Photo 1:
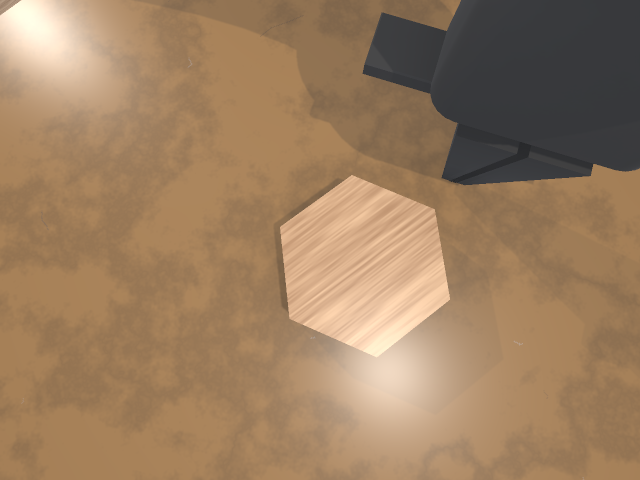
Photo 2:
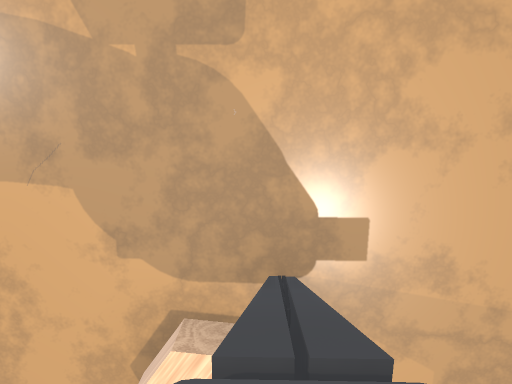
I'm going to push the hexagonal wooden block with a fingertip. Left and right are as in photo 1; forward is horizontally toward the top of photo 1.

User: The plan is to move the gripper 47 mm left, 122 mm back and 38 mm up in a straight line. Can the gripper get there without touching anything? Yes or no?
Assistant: No
